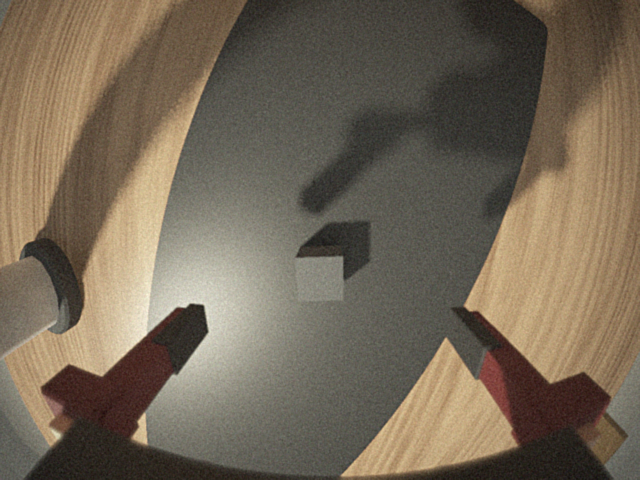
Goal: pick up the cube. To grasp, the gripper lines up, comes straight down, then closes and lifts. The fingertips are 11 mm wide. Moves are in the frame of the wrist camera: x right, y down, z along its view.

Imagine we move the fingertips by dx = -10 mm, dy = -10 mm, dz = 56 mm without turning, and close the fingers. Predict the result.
It's held firmly, and lifts cleanly.

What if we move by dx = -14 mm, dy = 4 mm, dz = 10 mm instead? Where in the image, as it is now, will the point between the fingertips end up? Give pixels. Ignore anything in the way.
(292, 327)

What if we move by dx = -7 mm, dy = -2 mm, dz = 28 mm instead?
(310, 304)

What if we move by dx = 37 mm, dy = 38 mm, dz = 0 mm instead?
(411, 403)

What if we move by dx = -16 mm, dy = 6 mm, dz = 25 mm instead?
(291, 320)

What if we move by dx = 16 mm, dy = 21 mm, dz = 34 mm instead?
(356, 343)

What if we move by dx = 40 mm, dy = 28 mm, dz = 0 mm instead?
(421, 382)

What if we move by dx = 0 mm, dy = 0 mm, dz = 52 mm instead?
(324, 297)

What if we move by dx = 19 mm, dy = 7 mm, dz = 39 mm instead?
(361, 315)
